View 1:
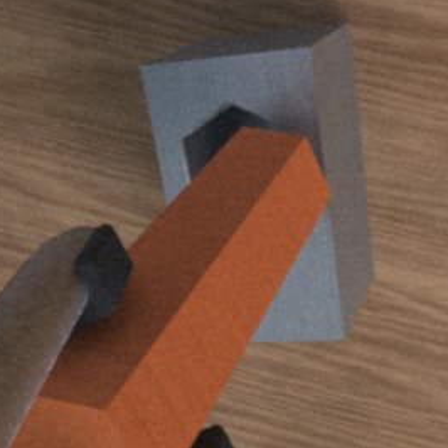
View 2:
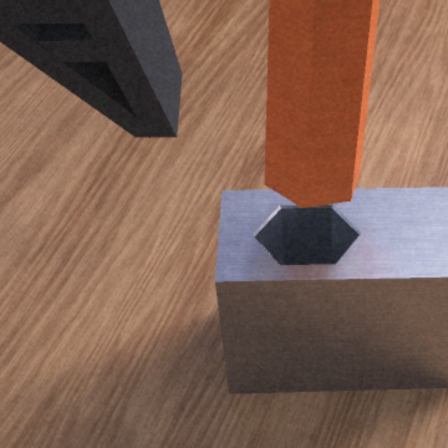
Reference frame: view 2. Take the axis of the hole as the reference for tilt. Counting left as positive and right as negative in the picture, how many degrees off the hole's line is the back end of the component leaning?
-4°

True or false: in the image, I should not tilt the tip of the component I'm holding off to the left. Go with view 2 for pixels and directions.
True

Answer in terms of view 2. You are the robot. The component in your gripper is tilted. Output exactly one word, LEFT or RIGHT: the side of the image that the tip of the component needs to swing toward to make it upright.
RIGHT

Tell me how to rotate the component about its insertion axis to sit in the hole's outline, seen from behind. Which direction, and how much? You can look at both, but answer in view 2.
Clockwise, 16 degrees

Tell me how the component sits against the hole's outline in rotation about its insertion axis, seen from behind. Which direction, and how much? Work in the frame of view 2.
Counterclockwise, 16 degrees

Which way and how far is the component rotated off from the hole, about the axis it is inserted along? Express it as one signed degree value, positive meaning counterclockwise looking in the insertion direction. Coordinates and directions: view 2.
+16°

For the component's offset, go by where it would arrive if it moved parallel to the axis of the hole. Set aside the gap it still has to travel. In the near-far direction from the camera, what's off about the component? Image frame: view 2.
It's too far from the camera.

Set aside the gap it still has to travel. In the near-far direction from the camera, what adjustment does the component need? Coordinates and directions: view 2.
Move it nearer the camera.

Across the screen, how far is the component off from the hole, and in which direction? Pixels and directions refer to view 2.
2.0 mm to the right

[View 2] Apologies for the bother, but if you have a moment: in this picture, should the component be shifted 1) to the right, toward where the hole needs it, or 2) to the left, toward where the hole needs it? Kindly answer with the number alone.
2

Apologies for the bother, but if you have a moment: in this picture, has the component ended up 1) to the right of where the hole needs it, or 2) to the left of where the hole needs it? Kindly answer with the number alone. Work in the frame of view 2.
1
